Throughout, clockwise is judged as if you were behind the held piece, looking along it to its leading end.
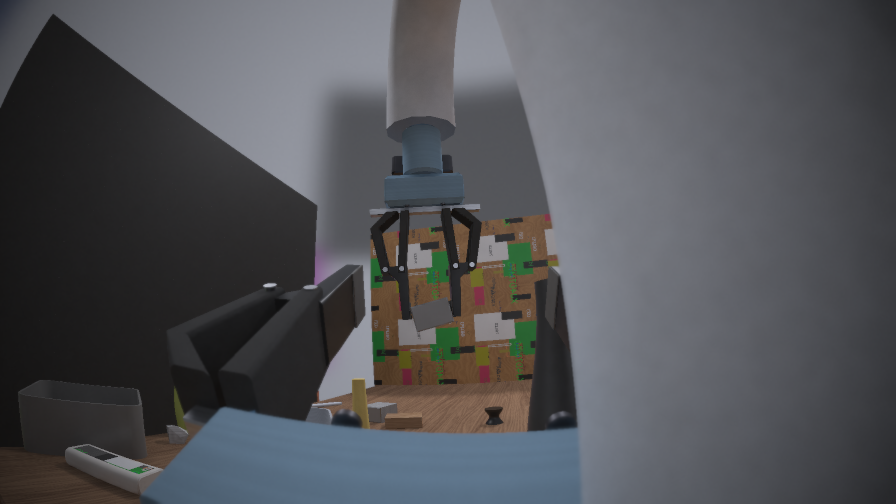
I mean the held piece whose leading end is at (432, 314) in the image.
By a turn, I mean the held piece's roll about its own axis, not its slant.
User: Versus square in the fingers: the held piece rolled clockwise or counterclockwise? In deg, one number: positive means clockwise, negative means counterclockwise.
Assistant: 12
